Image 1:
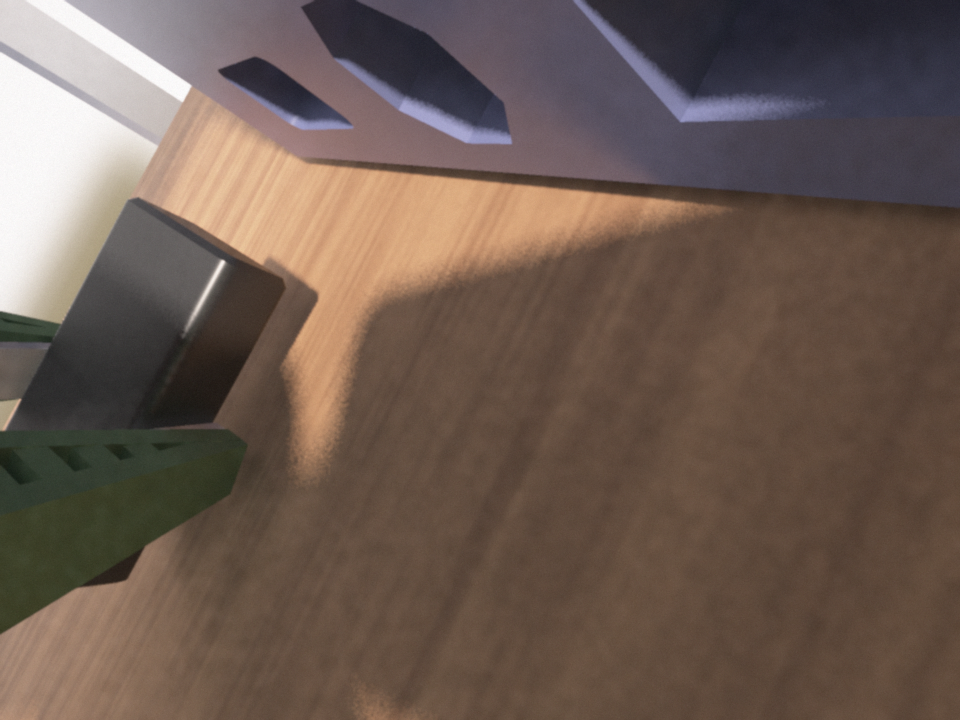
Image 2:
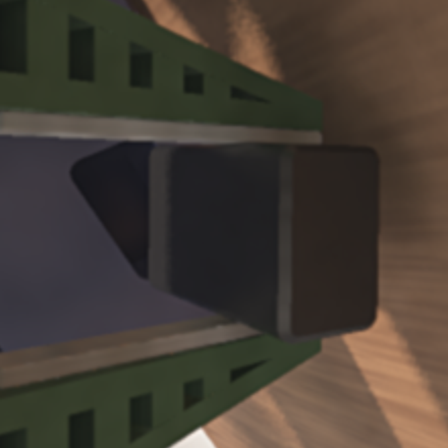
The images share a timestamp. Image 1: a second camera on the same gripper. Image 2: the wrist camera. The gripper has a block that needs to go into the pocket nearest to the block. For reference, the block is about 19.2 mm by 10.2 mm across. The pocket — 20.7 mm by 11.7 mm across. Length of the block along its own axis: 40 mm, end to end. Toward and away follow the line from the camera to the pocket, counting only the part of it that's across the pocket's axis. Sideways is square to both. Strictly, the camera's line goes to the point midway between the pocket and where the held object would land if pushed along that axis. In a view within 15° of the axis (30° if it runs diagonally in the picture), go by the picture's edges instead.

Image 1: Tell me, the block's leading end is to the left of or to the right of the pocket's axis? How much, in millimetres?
Right, 0.6 mm
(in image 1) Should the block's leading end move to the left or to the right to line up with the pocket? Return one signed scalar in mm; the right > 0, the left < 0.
-0.6
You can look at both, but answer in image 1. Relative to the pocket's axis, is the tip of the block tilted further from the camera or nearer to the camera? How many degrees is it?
Nearer, 4°
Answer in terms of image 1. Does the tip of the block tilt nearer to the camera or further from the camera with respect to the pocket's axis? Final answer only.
Nearer
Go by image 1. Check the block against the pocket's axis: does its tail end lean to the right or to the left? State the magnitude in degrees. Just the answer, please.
Right, 1°
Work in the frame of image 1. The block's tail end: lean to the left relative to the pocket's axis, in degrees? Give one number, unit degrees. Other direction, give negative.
-1
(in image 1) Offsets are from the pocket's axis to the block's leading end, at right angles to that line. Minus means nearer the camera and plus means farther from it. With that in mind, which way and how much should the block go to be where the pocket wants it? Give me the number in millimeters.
-1.4 mm
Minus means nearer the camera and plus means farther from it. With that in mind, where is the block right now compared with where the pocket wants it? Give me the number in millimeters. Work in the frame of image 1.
+1.4 mm
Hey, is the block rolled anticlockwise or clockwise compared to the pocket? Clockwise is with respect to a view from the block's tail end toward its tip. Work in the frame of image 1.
Clockwise
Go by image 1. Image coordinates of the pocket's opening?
x=282, y=97
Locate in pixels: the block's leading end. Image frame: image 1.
x=210, y=237
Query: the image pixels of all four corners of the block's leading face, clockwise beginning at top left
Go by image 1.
x=134, y=195, x=193, y=222, x=286, y=280, x=231, y=256
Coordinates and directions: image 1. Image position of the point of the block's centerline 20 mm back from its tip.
x=127, y=391
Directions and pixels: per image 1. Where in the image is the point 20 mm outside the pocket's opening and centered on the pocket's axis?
x=194, y=254
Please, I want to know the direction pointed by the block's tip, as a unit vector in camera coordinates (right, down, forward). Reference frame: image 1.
[0.49, -0.87, -0.04]
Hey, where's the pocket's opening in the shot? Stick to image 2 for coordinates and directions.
x=146, y=208
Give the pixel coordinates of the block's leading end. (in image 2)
x=191, y=216
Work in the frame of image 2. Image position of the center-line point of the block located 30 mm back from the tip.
x=290, y=233
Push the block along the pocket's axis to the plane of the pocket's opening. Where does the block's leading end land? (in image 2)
x=157, y=212
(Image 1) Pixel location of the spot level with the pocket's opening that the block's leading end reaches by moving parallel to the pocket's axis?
x=285, y=103
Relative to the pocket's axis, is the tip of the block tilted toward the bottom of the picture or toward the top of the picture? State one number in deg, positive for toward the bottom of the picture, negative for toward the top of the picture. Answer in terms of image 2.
-2
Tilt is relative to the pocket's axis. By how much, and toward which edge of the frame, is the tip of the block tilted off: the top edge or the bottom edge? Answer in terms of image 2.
2° toward the top edge
